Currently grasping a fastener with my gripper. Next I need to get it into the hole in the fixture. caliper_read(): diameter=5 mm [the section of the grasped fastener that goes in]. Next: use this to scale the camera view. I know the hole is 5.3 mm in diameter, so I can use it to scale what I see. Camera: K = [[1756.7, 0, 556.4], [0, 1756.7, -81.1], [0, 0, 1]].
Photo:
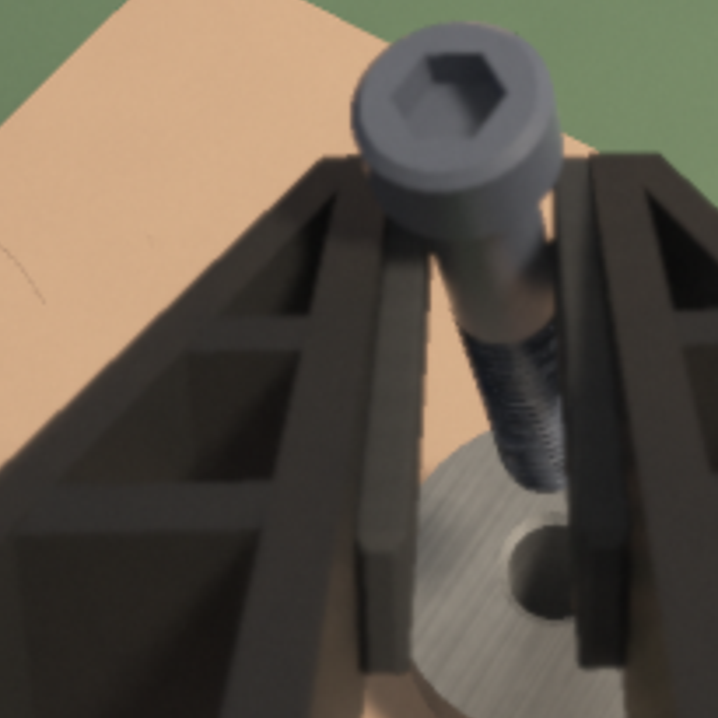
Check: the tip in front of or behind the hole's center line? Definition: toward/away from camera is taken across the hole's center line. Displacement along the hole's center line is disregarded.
Behind
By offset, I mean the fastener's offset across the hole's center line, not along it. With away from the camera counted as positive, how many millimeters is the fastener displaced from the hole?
1.5 mm
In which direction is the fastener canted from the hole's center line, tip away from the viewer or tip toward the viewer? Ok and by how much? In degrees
0°
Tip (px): (548, 449)
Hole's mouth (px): (554, 567)
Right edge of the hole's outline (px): (602, 564)
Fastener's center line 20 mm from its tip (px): (491, 246)
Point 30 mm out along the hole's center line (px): (537, 291)
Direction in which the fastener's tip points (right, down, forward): [0.12, 0.65, 0.75]
